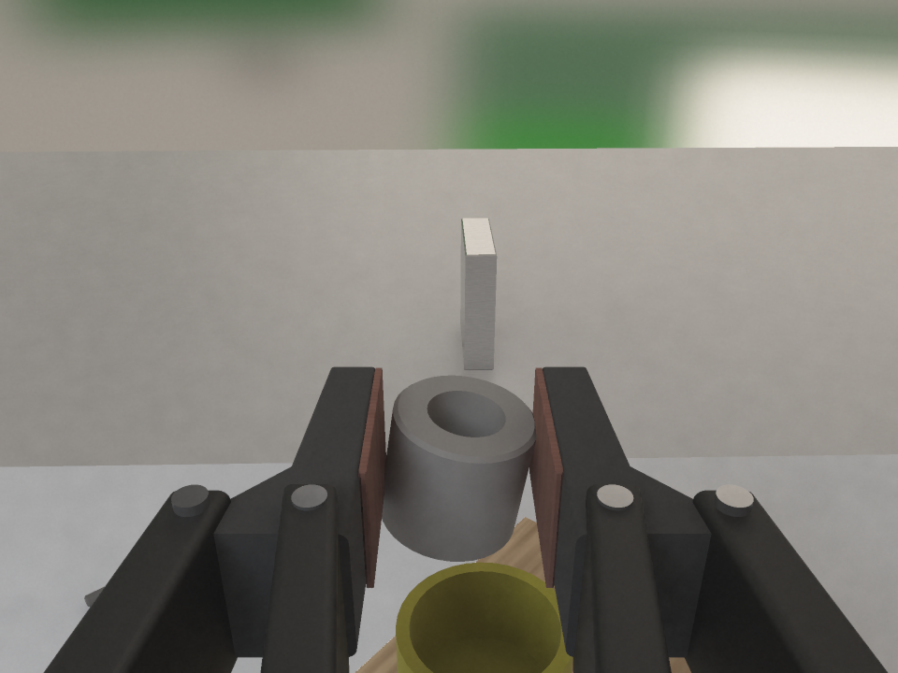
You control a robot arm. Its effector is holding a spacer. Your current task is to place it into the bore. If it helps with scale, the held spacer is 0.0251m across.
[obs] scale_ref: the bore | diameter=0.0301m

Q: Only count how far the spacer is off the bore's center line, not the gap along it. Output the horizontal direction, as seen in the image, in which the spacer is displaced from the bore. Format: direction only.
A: left
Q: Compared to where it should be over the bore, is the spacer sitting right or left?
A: left
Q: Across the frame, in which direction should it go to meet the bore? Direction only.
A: right
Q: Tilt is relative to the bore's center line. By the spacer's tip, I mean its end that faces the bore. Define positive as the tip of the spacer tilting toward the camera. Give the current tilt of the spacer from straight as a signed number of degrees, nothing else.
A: -2
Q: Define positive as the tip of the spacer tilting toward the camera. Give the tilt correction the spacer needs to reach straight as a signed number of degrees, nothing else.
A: 2
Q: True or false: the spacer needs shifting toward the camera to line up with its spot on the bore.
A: True
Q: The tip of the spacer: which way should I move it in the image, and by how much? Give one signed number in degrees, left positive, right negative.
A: -8°
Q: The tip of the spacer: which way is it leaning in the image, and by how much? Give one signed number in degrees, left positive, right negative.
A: 8°
